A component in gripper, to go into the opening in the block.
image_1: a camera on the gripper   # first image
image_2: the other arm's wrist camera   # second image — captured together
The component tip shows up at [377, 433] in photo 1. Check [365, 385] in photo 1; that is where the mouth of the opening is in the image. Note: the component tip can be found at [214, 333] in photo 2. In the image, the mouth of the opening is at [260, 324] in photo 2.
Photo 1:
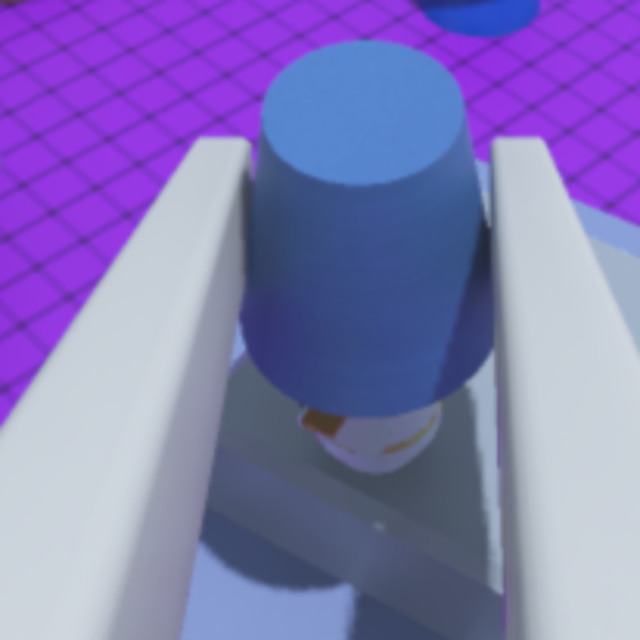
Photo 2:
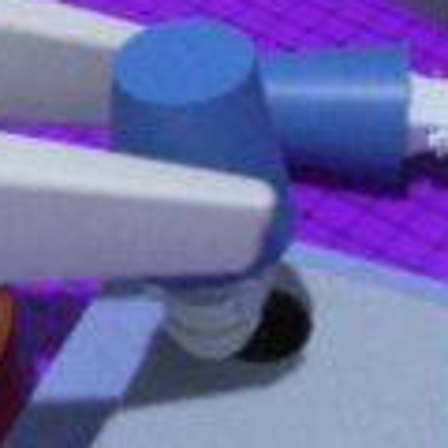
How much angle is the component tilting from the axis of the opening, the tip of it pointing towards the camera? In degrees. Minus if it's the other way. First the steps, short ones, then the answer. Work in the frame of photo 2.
If it were straight, the component would be seen about 43° from end-on
It's seen about 45° from end-on
Its upper end leans 45 - 43 = 2° farther from the camera, so its tip points closer to the camera
Answer: +2
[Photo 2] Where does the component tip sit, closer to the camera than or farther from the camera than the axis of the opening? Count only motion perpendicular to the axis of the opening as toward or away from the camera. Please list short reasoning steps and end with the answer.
Photo 2: tip at [214, 333], opening at [260, 324]
Photo 1: tip at [377, 433], opening at [365, 385]
Let g be the gap along the axis, d the offset away from photo 2's camera, and s the offset to the right in photo 2
s ≈ -7.3 mm
In photo 2 it looks -1.8 mm out along the axis: 0.68 g + 0.73 d + 0.01 s = -1.8
In photo 1 it looks 1.5 mm across the axis (right is positive): -0.98 d + 0.19 s = 1.5
Solving: g = 0.6 mm, d = -2.9 mm
Answer: closer
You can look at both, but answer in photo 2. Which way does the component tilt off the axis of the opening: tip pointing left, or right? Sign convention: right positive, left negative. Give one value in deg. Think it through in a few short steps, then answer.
Tip at [214, 333]
50 mm back along its center line: [185, 82]
If it were straight, that would be at [217, 88]
The difference has a component of 31.8 px left
At about 7.16 px/mm, that's 31.8 / 7.16 = 4.4 mm
Its upper end leans asin(4.4 / 50) = 5° that way, so its tip points right
Answer: +5
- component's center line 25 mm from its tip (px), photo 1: [371, 298]
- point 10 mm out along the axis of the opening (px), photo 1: [367, 328]
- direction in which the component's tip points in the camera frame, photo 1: [0.00, 0.77, 0.63]
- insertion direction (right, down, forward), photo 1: [-0.04, 0.82, 0.57]
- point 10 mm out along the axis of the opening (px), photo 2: [262, 280]
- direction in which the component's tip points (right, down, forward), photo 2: [0.08, 0.78, 0.63]
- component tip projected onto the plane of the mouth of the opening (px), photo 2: [214, 336]
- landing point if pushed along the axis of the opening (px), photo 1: [377, 437]
